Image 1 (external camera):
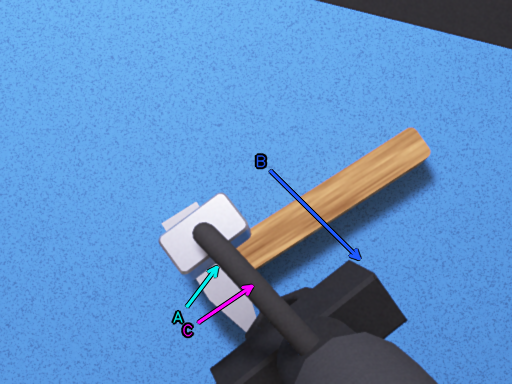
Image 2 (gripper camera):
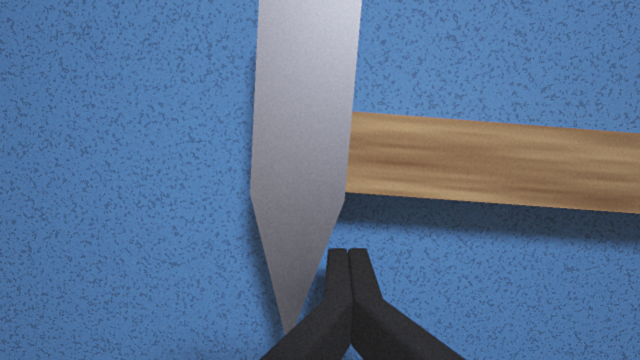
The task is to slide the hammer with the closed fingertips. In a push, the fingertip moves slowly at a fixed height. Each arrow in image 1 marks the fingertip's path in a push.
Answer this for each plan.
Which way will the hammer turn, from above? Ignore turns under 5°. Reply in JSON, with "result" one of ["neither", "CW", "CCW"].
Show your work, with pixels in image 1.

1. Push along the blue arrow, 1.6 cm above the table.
Center of mass: (224, 262)
Path: (270, 171) to (358, 258)
Looking along the push, its line passes 7.5 cm left of the center of mass.
Pushing on the left turns it clockwise.
Answer: {"result": "CW"}
